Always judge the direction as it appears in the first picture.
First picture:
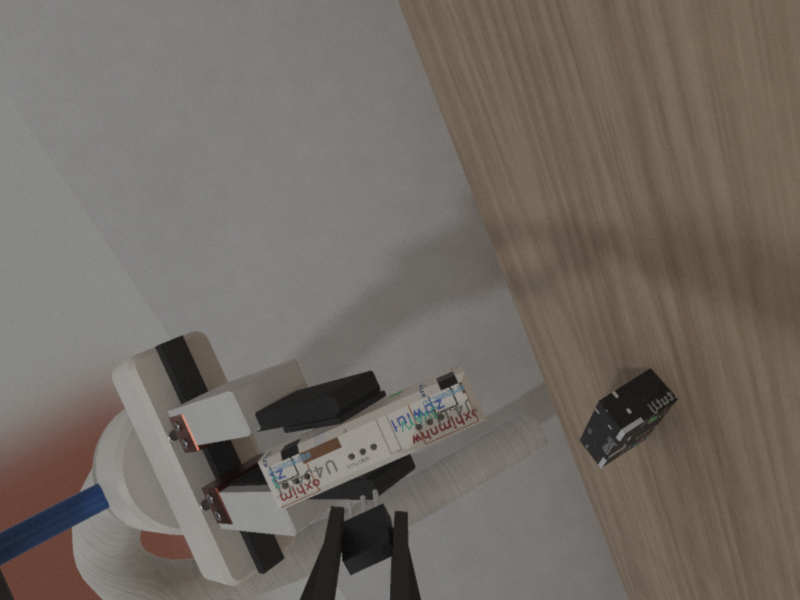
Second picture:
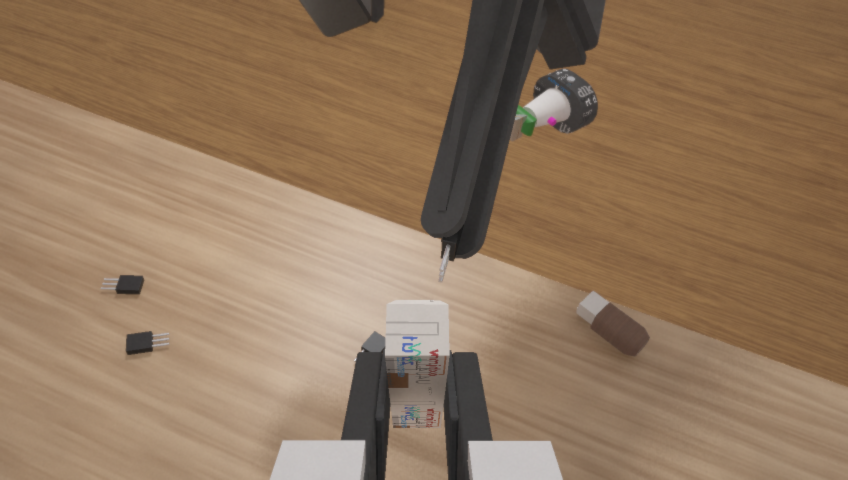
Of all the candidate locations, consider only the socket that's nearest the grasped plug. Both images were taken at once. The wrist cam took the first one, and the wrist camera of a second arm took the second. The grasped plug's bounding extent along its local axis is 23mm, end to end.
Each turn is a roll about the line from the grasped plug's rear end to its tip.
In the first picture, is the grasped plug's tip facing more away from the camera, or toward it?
Away
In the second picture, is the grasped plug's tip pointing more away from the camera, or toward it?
Toward
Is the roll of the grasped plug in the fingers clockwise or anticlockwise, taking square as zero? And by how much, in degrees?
28° anticlockwise
